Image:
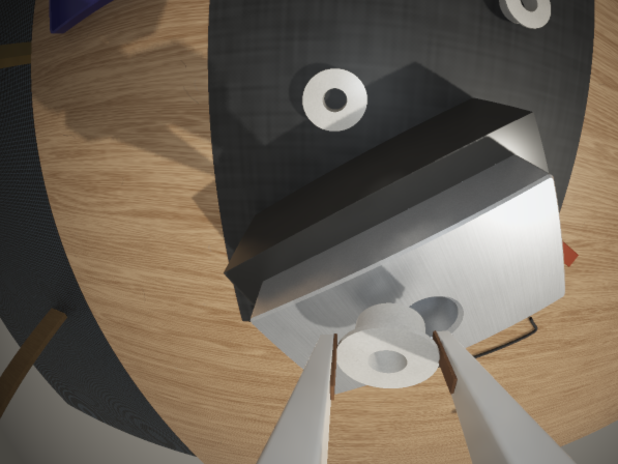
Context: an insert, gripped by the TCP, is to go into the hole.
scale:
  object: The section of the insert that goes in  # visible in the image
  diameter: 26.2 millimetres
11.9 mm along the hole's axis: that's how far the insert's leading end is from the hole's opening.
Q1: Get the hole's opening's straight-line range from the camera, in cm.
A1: 13.4 cm
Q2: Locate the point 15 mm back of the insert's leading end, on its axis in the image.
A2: [387, 359]
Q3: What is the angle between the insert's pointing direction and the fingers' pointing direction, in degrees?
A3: 17 deg
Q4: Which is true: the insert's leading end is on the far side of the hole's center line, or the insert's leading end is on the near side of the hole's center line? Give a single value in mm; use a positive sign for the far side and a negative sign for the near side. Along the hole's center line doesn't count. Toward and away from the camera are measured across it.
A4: -16
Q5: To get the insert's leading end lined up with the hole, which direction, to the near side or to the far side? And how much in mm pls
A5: far side, 16 mm
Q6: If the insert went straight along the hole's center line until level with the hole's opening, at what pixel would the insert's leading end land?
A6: [386, 306]
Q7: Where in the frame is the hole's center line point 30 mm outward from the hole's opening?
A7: [447, 378]
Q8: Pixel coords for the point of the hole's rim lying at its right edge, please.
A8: [459, 313]
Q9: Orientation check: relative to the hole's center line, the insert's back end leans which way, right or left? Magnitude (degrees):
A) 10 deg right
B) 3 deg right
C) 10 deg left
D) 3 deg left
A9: C
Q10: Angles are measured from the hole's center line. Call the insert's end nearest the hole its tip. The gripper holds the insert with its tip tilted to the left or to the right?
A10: The tip is tilted to the right.
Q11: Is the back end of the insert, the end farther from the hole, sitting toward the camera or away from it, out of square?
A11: Toward the camera
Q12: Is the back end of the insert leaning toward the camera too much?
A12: Yes
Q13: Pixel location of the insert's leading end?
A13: [390, 328]
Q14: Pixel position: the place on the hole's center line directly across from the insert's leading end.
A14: [436, 342]
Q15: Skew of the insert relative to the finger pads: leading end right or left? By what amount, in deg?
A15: right, 9 deg
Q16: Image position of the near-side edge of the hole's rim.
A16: [426, 301]
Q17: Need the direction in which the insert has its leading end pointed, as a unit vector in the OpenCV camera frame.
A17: [0.16, -0.46, 0.87]
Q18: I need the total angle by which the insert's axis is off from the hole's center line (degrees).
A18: 11 deg
